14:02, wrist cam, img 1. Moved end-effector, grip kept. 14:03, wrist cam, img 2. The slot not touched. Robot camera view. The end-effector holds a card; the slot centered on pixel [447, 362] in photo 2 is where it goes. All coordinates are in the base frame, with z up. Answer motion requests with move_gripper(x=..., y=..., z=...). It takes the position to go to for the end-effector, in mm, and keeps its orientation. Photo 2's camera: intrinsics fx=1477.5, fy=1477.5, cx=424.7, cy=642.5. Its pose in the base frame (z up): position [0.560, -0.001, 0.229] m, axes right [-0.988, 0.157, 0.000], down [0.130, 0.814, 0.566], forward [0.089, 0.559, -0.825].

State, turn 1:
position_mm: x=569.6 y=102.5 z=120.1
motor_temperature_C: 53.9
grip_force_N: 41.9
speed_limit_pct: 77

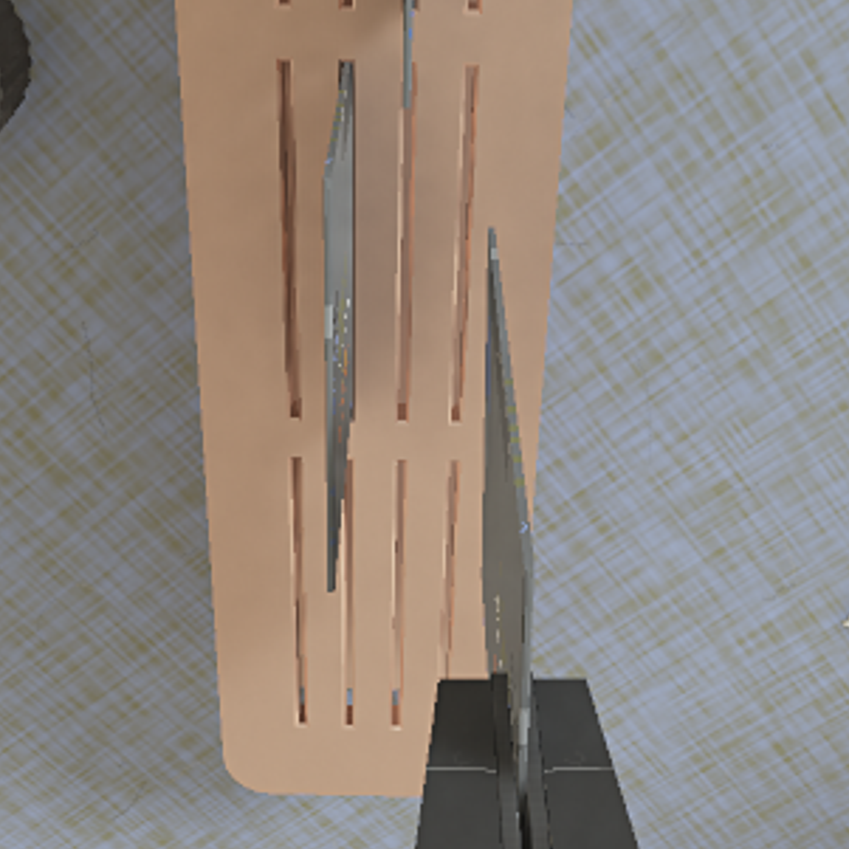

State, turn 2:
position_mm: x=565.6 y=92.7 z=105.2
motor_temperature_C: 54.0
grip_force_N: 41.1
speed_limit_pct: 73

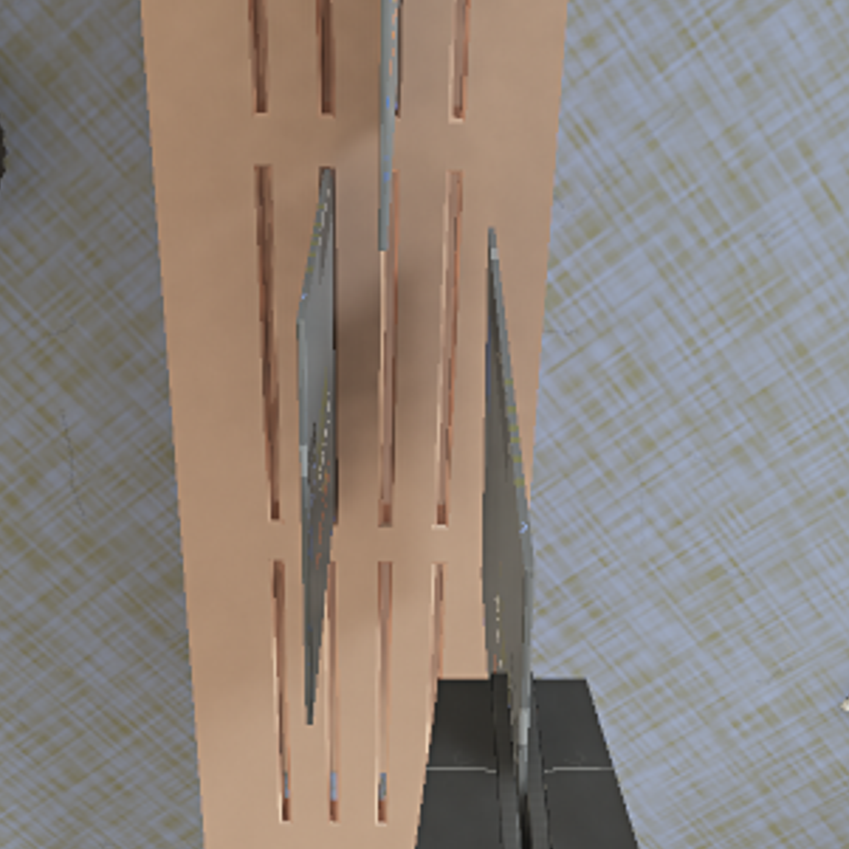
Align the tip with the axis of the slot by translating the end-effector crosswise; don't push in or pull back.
move_gripper(x=570.5, y=87.7, z=105.2)
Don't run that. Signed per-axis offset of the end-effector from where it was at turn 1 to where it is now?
x=-4.0 y=-9.8 z=-14.9
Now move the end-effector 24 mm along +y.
move_gripper(x=565.6, y=116.7, z=105.2)
